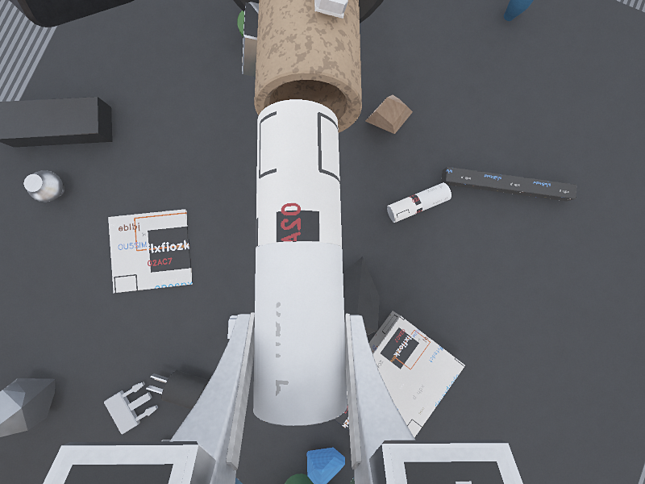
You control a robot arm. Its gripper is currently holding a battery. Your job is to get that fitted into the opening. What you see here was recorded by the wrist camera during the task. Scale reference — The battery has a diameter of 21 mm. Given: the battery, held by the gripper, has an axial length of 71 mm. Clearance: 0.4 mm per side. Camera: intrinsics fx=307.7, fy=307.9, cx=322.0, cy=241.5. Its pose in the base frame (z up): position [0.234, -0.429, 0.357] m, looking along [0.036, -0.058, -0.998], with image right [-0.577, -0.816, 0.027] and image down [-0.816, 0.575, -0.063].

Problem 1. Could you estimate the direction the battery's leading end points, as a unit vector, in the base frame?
[0.82, -0.56, -0.11]
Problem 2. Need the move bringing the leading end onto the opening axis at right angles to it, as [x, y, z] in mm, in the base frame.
[-1.9, -1.9, -3.3]
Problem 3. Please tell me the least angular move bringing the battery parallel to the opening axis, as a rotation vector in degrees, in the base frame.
[1, 1, -1]
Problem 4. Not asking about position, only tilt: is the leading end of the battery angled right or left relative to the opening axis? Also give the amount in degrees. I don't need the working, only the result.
left, 1°
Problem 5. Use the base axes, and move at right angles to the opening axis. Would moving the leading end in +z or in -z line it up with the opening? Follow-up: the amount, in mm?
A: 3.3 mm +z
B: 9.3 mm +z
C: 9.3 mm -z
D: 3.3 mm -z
D
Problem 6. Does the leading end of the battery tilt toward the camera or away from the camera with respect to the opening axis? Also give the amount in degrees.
toward, 1°
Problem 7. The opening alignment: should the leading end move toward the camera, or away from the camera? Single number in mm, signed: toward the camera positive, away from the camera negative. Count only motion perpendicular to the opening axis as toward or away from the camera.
-3.2
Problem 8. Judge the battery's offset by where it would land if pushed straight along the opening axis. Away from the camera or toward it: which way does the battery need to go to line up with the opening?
away
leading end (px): [298, 123]
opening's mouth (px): [308, 111]
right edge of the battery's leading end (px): [337, 123]
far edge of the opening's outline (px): [307, 132]
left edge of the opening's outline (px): [269, 109]
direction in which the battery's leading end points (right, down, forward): [-0.02, -0.99, 0.17]
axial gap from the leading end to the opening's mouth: 5.9 mm
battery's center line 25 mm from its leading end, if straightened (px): [296, 214]
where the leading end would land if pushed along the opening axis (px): [298, 103]
